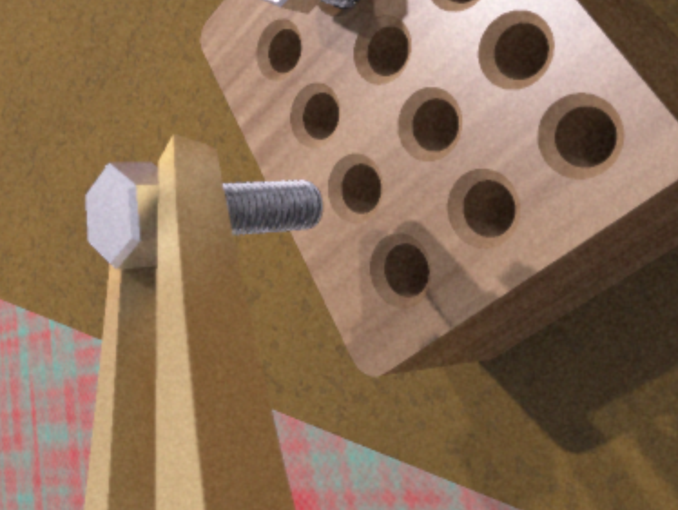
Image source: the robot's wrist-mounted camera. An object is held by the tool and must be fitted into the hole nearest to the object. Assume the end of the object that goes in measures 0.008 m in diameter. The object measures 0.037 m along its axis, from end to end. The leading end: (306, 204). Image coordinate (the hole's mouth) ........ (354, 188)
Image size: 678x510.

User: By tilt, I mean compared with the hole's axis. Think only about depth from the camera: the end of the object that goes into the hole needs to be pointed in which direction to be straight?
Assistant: Away from the camera
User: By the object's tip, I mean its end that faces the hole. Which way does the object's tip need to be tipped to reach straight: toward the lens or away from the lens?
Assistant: Away from the lens, by 3°.
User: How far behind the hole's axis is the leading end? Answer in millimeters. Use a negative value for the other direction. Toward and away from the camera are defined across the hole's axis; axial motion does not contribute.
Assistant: -3
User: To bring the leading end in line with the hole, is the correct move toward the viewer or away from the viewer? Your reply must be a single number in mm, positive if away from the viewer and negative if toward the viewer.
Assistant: 3
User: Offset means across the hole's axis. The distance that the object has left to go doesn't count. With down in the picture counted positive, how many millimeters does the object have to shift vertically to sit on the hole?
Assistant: -3 mm
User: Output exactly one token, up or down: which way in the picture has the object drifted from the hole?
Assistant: down
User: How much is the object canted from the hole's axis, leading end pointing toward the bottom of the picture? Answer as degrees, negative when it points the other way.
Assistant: -4
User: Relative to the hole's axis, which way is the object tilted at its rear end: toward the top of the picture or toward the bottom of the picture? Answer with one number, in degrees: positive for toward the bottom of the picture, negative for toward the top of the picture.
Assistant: 4
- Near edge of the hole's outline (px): (375, 189)
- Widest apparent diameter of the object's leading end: 48 px
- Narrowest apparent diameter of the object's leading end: 34 px
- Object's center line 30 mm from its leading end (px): (152, 213)
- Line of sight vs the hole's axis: 39°
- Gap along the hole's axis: 16 mm
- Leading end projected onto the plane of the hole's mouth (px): (369, 207)
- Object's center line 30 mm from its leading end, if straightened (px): (159, 199)
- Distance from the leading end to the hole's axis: 4 mm
